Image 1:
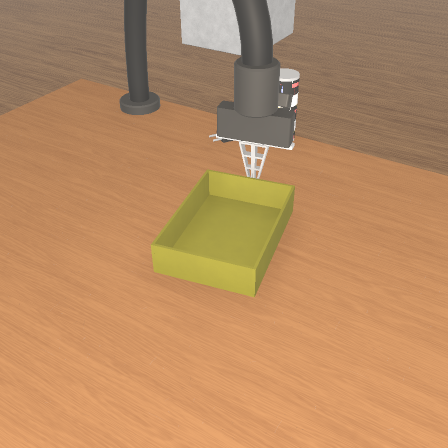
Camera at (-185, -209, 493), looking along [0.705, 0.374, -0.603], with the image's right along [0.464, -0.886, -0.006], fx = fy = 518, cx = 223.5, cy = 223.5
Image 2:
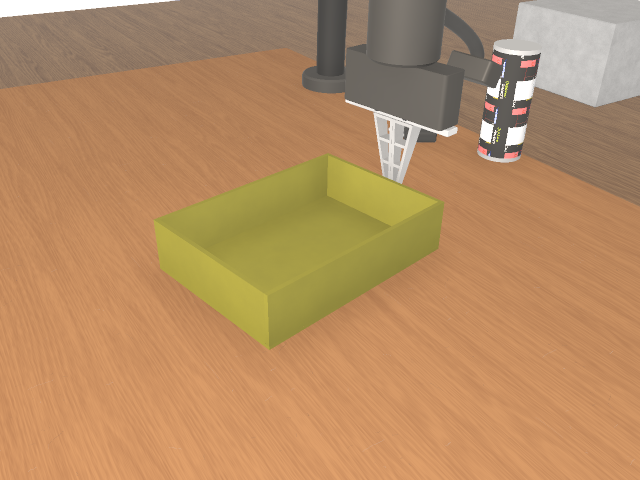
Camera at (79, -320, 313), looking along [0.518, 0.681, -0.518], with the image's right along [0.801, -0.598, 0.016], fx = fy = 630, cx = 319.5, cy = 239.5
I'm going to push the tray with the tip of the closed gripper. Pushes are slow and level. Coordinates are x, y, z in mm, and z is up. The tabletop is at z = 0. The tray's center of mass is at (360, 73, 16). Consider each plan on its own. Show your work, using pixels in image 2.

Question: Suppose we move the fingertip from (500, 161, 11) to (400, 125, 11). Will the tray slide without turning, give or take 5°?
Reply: Center of mass: (303, 243)
Path: (360, 175) to (305, 213)
Looking along the push, its line passes 36 mm right of the center of mass.
Pushing on the right turns it counterclockwise.
Answer: No.

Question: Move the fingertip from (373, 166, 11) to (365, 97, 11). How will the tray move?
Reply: Center of mass: (303, 243)
Path: (261, 204) to (293, 235)
Looking along the push, its line passes 2 mm left of the center of mass.
That leaves almost no lever to turn it.
Answer: It slides along with almost no turn.

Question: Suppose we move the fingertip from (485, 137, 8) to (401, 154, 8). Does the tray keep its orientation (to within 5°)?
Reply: Center of mass: (303, 243)
Path: (364, 189) to (290, 204)
Looking along the push, its line passes 87 mm right of the center of mass.
Pushing on the right turns it counterclockwise.
Answer: No.

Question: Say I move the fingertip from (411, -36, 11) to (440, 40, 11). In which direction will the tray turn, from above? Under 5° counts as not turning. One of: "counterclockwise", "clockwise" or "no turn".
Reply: Center of mass: (303, 243)
Path: (430, 286) to (394, 237)
Looking along the push, its line passes 87 mm right of the center of mass.
Pushing on the right turns it counterclockwise.
Answer: counterclockwise

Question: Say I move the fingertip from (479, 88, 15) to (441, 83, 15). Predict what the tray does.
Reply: Center of mass: (303, 243)
Path: (390, 202) to (364, 215)
The line of the push goes through the center of mass.
That leaves almost no lever to turn it.
Answer: It slides along with almost no turn.

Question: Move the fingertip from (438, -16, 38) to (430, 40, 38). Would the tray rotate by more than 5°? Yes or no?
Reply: Center of mass: (303, 243)
Path: (439, 238) to (388, 214)
Looking along the push, its line passes 65 mm right of the center of mass.
Pushing on the right turns it counterclockwise.
Answer: Yes
